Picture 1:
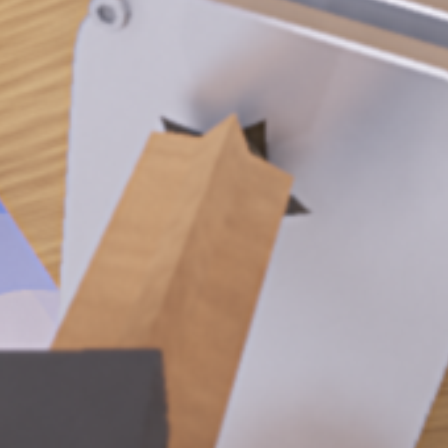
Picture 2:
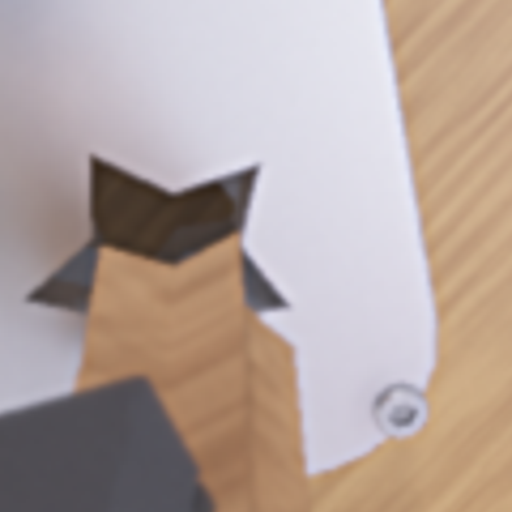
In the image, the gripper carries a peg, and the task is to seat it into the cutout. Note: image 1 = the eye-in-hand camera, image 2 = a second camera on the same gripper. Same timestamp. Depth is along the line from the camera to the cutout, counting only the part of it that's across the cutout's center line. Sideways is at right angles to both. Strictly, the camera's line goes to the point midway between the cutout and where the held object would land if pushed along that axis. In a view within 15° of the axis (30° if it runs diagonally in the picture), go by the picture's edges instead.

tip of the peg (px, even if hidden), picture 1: (219, 166)
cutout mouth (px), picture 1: (223, 183)
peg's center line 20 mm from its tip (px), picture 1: (183, 263)
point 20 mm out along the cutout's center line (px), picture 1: (173, 264)
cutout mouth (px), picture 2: (165, 264)
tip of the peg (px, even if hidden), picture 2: (182, 321)
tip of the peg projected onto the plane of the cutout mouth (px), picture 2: (179, 307)
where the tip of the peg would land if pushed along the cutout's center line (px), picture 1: (226, 156)

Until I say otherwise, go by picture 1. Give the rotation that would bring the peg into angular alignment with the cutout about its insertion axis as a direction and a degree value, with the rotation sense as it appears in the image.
clockwise 12 deg

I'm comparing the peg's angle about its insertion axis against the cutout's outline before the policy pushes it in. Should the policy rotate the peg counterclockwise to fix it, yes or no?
No.

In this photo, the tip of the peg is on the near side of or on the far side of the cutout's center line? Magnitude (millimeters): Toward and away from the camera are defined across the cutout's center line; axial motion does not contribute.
4.6 mm to the near side

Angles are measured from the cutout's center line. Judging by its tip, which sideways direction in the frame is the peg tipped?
Left

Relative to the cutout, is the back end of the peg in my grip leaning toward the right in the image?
Yes
